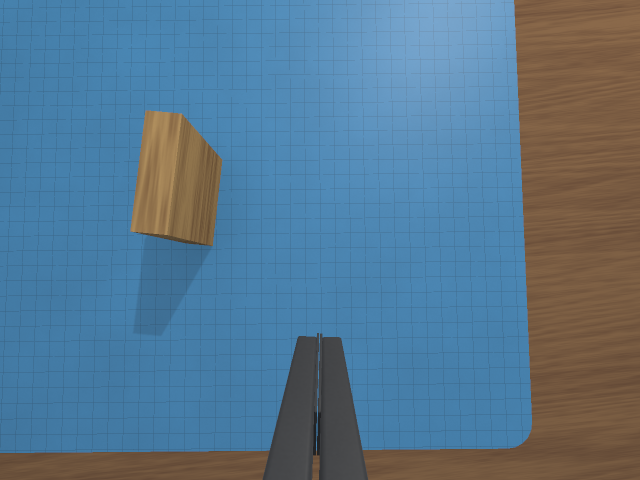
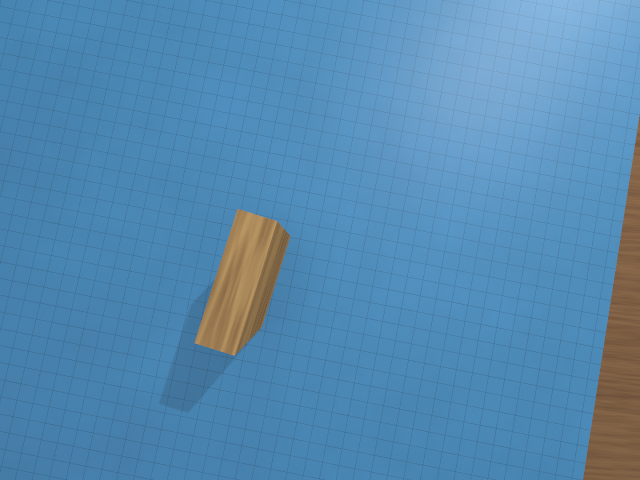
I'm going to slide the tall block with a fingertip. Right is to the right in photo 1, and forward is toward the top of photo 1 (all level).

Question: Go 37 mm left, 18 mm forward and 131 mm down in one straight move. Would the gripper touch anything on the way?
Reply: No.
